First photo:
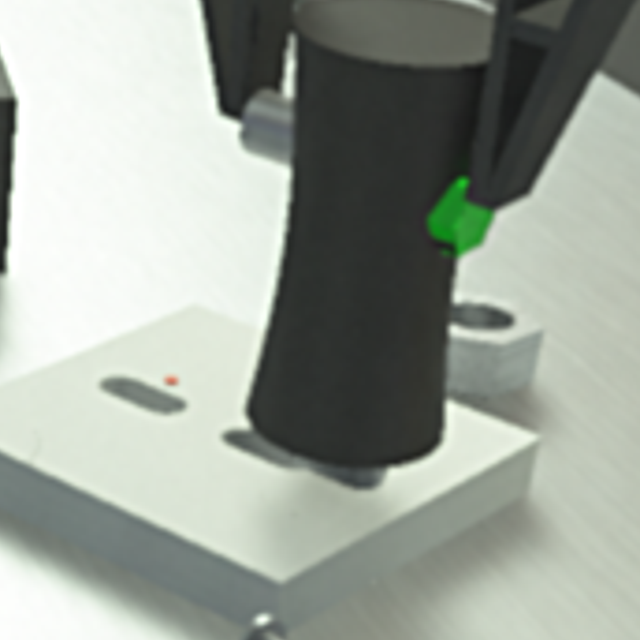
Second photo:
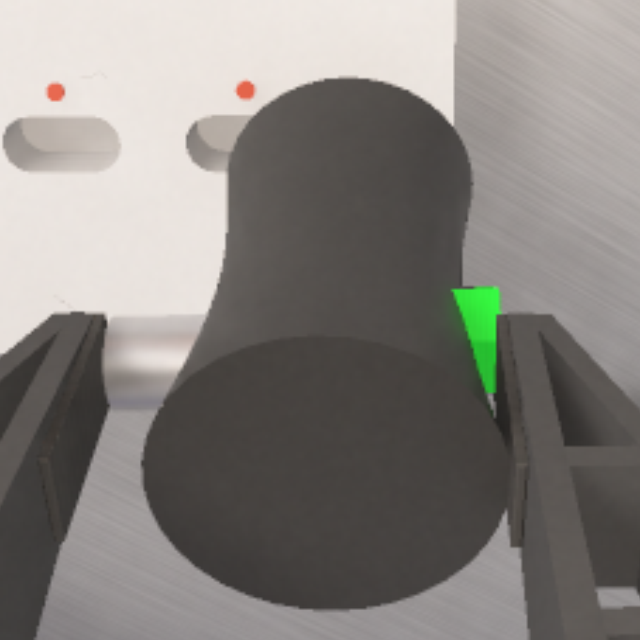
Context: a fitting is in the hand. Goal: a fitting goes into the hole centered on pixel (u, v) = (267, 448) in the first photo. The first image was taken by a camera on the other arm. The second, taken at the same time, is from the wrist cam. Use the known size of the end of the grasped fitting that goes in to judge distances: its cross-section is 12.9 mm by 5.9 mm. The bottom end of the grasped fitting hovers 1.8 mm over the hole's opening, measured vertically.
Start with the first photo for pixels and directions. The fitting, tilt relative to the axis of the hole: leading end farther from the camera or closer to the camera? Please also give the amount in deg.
farther, 3°

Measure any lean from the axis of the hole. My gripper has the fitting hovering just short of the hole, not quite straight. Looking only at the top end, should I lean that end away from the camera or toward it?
Away from the camera.

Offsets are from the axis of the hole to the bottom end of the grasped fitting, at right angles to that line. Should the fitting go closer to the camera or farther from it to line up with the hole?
Farther

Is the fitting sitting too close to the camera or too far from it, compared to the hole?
Too close

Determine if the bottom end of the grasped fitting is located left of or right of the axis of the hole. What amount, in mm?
right, 9 mm

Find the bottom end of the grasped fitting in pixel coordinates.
[336, 468]

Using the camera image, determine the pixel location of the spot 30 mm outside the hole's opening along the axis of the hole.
[300, 218]

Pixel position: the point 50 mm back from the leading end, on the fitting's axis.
[398, 65]

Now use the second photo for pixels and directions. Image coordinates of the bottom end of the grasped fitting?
[351, 160]

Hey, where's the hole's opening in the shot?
[248, 144]

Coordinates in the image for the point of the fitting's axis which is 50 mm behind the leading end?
[327, 446]

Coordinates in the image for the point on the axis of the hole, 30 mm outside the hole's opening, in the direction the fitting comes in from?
[200, 263]

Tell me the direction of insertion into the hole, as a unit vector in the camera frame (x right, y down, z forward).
[0.03, -0.41, 0.91]

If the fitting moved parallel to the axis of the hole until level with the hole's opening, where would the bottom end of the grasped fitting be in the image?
[352, 154]

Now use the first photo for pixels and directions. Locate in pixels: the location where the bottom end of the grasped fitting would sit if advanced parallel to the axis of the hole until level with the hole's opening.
[334, 481]
